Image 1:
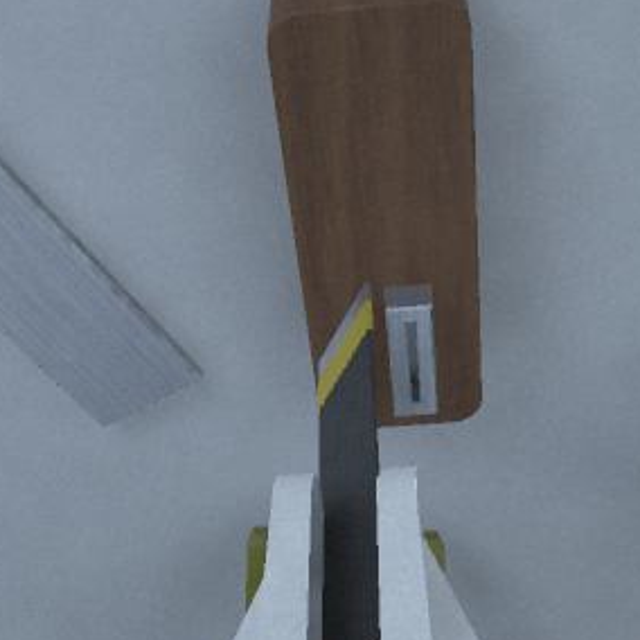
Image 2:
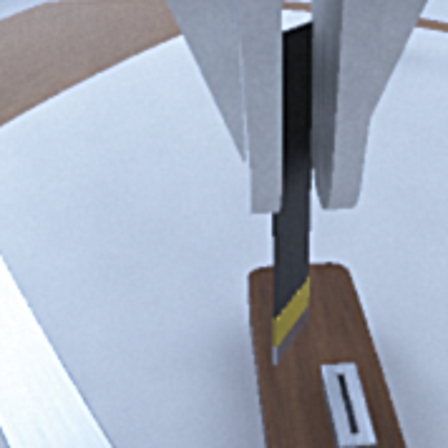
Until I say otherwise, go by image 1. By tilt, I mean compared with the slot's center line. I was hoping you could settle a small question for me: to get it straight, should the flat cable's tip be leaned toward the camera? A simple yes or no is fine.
Yes

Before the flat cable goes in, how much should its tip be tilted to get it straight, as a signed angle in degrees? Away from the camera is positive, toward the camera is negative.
-3°

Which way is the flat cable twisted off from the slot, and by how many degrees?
Clockwise, 31°

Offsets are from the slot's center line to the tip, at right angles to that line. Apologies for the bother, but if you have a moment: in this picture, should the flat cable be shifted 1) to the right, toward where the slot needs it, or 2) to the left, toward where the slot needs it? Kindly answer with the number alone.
1

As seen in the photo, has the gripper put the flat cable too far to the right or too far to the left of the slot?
It has put it too far to the left.

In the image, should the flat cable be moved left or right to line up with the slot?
Right

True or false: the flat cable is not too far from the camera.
True

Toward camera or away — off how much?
12 mm toward the camera.

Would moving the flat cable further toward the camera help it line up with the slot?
No

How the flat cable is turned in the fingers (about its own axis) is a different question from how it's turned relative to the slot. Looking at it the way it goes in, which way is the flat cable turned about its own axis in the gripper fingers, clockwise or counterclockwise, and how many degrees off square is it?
31° clockwise

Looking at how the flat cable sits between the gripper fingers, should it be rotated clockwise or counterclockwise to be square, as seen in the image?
Counterclockwise

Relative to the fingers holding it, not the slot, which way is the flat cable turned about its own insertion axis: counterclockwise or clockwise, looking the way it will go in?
Clockwise
